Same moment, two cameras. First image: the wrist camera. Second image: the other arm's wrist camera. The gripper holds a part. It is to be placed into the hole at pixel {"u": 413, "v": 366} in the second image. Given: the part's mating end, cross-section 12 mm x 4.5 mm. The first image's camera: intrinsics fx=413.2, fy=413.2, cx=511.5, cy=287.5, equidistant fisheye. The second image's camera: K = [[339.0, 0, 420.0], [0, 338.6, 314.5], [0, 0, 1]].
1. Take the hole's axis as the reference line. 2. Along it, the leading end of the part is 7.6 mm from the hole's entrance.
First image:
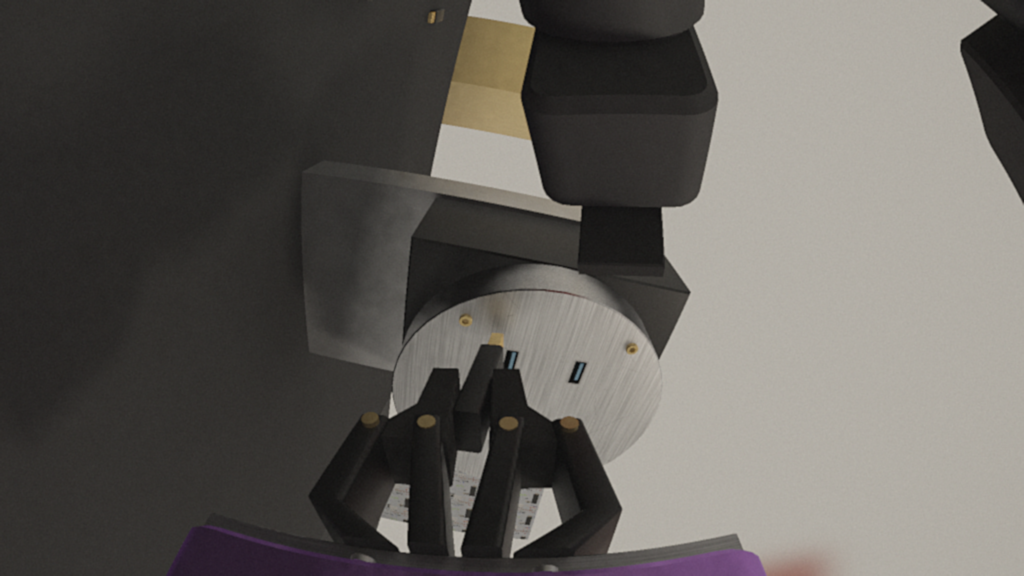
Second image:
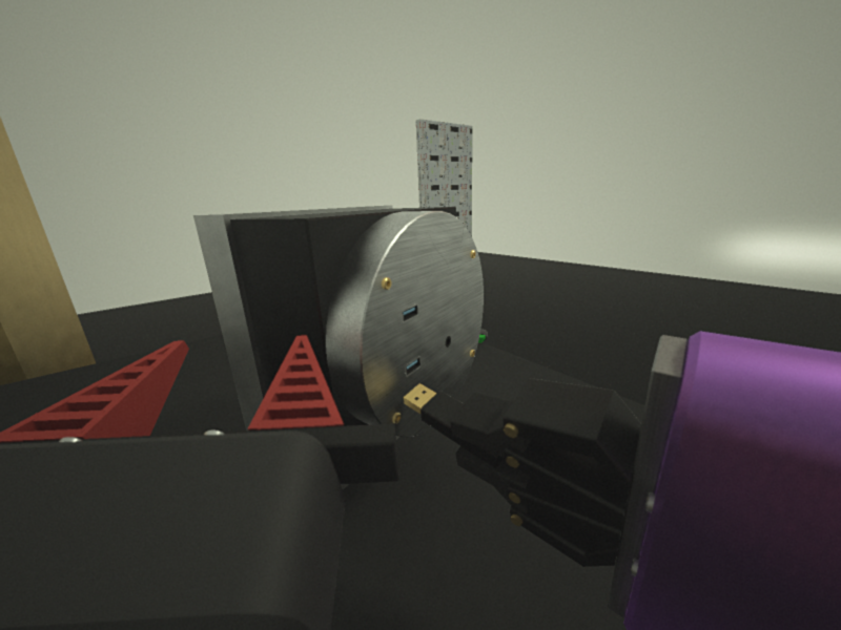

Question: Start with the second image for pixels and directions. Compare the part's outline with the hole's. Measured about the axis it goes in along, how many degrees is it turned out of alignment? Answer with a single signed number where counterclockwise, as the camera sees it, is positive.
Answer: +12 degrees
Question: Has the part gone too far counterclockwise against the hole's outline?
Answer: Yes
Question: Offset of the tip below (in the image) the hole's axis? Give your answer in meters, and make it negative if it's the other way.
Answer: 0.0132
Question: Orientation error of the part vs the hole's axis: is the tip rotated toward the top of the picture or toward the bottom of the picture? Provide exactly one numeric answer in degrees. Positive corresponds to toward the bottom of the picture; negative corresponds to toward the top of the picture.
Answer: -11
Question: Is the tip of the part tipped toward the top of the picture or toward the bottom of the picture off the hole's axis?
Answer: up
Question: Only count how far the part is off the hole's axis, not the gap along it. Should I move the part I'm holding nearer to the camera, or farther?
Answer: I should move it farther.
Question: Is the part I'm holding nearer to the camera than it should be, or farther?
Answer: It's nearer than it should be.
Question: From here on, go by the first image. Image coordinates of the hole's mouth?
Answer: (509, 362)
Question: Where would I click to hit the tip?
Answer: (497, 346)
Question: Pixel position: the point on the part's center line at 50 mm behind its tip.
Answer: (467, 429)
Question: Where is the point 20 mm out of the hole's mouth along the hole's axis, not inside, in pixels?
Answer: (508, 395)
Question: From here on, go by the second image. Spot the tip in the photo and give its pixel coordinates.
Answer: (411, 393)
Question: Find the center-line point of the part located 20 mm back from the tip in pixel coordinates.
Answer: (444, 413)
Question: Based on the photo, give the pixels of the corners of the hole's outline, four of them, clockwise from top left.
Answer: (406, 366), (419, 357), (420, 365), (406, 375)
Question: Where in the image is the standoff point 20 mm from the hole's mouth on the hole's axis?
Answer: (446, 375)
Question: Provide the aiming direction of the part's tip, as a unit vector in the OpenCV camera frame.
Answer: [-0.75, -0.32, 0.57]
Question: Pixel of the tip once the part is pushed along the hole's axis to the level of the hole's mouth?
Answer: (399, 389)
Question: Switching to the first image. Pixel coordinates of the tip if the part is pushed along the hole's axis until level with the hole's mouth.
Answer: (498, 335)
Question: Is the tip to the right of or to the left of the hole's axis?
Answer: left
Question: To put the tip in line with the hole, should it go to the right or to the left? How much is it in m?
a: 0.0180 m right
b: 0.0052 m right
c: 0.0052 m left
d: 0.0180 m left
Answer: b
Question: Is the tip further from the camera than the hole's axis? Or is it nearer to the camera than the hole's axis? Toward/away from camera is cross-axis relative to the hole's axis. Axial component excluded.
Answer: nearer
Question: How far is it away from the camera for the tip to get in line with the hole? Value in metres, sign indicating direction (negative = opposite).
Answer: 0.0137
